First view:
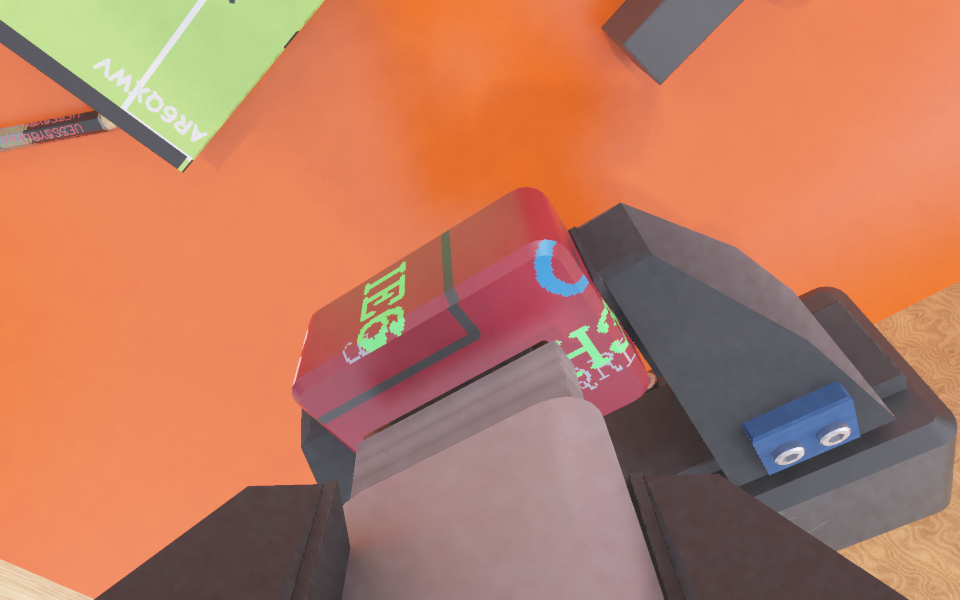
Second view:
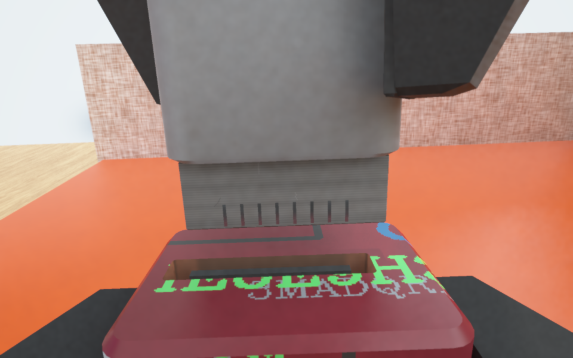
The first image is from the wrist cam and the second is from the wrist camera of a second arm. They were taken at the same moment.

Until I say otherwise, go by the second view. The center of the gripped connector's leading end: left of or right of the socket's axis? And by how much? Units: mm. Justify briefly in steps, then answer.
Leading end at (286, 220), socket at (270, 265)
Gap along the axis ≈ 5.7 mm
Pushed straight in, it lands at (287, 251)
Its miss has a component of 17.4 px right
Scale that way ≈ 6.3 px/mm
Offset = 17.4 / 6.3 = 2.8 mm
Final answer: Right, 2.8 mm
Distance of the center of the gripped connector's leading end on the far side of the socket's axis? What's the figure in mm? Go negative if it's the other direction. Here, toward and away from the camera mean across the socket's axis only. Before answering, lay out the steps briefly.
The second view: leading end at (286, 220), socket at (270, 265)
The first view: leading end at (461, 405), socket at (460, 402)
Let g be the gap along the axis, d the offset away from the second view's camera, and s the offset to the right in the second view
s ≈ 2.8 mm
In the second view it looks 7.0 mm out along the axis: 0.86 g + 0.5 d - 0.01 s = 7.0
In the first view it looks 0.3 mm out along the axis: 0.7 g - 0.61 d - 0.38 s = 0.3
Solving: g = 5.7 mm, d = 4.3 mm
Final answer: +4.3
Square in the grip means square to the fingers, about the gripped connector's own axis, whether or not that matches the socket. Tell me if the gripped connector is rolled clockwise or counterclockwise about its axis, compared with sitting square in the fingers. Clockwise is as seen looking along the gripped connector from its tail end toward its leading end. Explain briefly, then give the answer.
Across its leading end, its midline runs from (190, 223) to (381, 216)
Square in the fingers, that would run from (213, 205) to (381, 239)
So it's rolled about 31° counterclockwise
Final answer: Counterclockwise
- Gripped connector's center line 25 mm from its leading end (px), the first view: (474, 588)
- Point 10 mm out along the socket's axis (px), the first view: (464, 457)
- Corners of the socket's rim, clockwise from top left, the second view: (173, 259), (368, 252), (377, 272), (161, 280)
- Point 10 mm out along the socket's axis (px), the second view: (267, 204)
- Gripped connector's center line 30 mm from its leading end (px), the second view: (278, 16)
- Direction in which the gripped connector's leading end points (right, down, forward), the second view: [0.03, 0.96, 0.28]
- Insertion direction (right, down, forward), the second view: [0.03, 0.96, 0.29]
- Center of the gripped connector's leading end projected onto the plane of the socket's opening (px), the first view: (459, 376)
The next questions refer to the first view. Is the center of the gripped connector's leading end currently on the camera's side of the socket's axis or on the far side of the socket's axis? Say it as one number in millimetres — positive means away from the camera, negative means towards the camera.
-5.0
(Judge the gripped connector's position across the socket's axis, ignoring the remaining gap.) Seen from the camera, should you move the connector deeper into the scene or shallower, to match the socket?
Deeper
